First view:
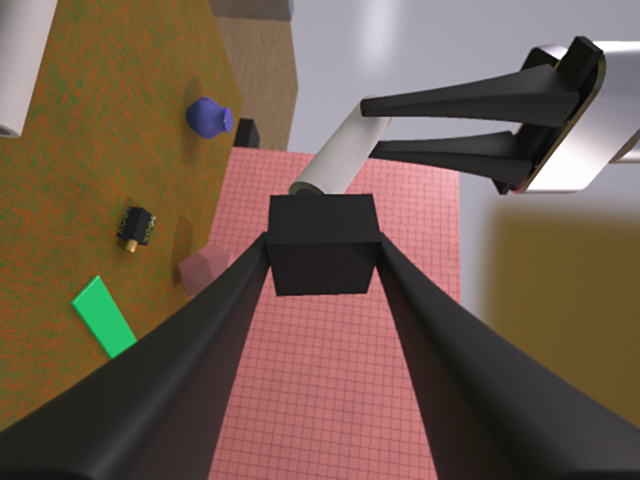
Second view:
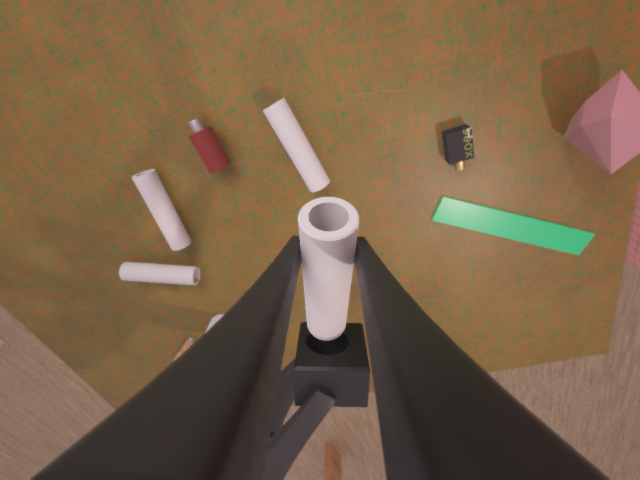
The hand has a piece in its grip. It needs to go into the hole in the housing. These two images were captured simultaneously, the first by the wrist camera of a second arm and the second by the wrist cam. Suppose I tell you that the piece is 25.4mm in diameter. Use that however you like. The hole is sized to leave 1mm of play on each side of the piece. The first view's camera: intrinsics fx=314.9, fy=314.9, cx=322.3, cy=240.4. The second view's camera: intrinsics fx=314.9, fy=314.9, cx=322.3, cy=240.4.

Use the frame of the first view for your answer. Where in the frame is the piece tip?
(309, 201)
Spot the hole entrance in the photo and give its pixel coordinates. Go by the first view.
(313, 220)
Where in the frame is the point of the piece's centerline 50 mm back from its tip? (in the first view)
(347, 149)
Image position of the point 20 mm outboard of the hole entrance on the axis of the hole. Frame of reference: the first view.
(312, 192)
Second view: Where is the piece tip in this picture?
(326, 321)
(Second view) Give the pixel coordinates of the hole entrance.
(327, 339)
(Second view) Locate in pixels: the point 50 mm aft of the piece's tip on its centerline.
(327, 279)
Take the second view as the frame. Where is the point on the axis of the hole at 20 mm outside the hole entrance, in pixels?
(327, 313)
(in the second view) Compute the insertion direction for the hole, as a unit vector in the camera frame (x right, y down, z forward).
[-0.01, 0.93, 0.36]
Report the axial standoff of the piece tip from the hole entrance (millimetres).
12.2 mm
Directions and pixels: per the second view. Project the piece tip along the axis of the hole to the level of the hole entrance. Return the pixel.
(326, 337)
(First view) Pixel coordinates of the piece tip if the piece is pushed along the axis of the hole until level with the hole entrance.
(310, 218)
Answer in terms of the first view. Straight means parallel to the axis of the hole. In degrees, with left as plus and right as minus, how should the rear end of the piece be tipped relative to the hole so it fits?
+29°
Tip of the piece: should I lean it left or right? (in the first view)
Right.
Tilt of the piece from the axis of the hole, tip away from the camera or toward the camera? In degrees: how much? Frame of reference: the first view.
Toward, 1°
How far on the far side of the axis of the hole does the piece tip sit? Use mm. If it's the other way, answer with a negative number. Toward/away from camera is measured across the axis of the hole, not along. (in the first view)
-0.9
